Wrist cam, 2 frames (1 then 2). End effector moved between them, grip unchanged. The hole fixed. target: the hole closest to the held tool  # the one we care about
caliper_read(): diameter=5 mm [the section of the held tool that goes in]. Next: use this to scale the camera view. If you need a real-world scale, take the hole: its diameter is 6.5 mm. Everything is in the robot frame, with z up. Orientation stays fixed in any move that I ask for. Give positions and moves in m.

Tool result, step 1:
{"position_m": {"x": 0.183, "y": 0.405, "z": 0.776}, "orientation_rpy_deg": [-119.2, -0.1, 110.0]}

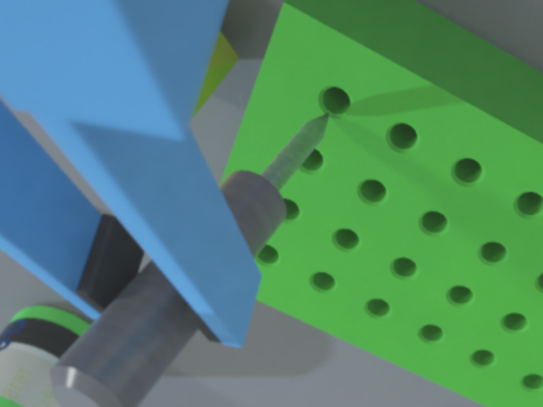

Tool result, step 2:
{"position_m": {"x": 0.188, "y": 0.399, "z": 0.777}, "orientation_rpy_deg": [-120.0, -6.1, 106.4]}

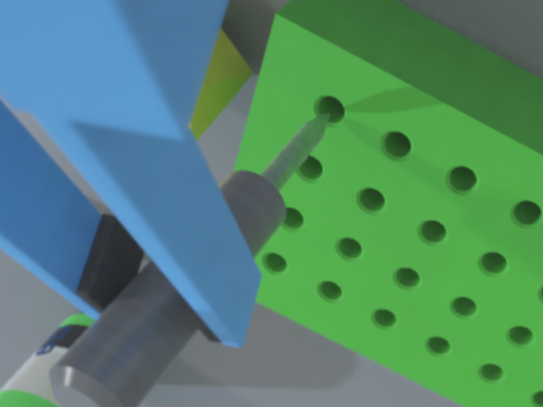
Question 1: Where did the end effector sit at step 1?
{"x": 0.183, "y": 0.405, "z": 0.776}
